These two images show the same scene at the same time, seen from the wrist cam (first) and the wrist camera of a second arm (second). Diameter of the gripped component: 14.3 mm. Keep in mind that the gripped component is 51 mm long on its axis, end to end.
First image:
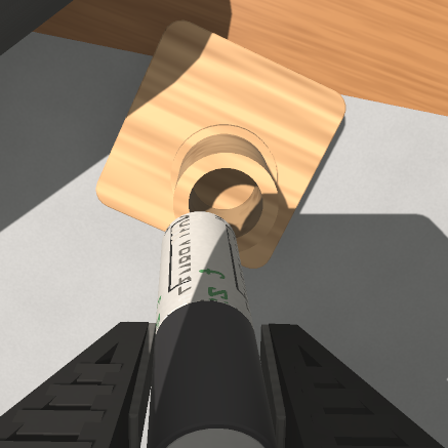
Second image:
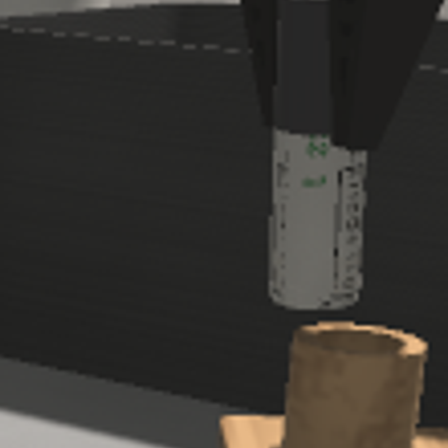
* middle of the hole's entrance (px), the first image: x=225, y=204
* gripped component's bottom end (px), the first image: x=199, y=244
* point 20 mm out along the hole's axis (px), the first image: x=228, y=242
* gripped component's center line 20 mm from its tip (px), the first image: x=203, y=306
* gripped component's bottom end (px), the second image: x=313, y=297
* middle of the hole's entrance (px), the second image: x=359, y=339
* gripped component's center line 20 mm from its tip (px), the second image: x=318, y=179
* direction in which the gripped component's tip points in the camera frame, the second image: [0.06, 0.93, 0.37]
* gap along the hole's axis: 6 mm
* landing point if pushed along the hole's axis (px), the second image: x=309, y=333
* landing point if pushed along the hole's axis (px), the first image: x=199, y=233
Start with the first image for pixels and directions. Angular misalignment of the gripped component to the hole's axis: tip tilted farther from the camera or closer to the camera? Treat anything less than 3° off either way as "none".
closer
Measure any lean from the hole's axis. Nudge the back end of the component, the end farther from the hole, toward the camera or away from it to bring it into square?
Toward the camera
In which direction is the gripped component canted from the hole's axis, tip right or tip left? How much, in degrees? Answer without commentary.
3° left
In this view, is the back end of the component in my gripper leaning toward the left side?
No
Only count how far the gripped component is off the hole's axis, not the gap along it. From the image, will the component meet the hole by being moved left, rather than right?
No
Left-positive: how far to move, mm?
-5 mm
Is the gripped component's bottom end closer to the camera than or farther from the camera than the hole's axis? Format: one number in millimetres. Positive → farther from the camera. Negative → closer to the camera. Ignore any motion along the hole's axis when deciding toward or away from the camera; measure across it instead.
6
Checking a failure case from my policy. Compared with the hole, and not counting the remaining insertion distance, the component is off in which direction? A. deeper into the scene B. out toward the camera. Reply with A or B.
A
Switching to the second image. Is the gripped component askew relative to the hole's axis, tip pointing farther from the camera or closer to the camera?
farther
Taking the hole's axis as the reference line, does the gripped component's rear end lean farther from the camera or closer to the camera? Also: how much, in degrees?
6° closer
